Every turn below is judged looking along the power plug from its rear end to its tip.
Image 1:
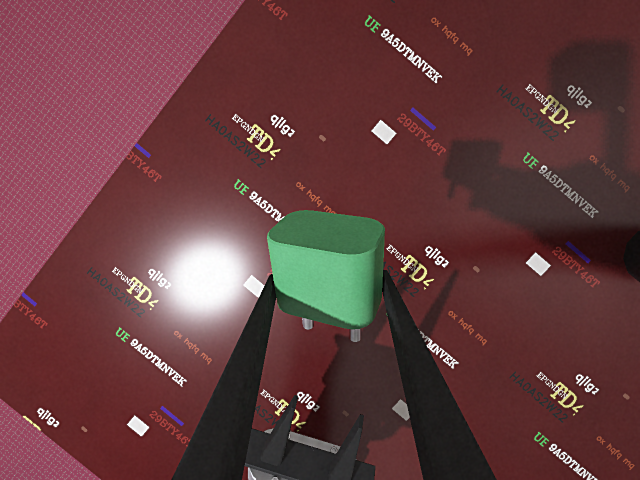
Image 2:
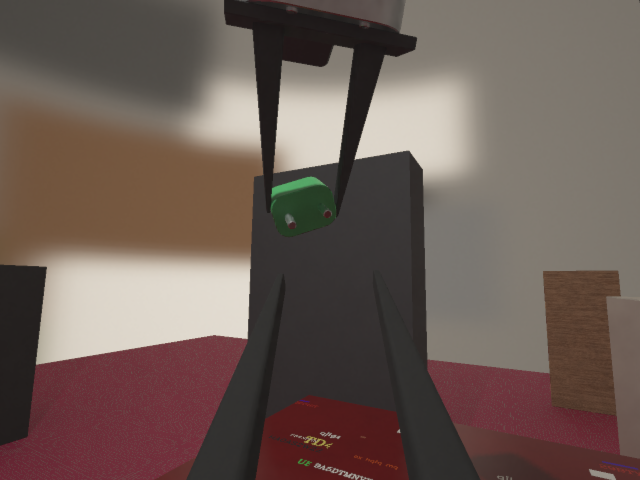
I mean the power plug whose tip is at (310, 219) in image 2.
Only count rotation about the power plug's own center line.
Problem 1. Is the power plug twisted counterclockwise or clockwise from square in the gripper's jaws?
Clockwise
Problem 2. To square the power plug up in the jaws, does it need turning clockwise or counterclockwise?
Counterclockwise
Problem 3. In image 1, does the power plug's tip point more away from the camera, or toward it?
Away
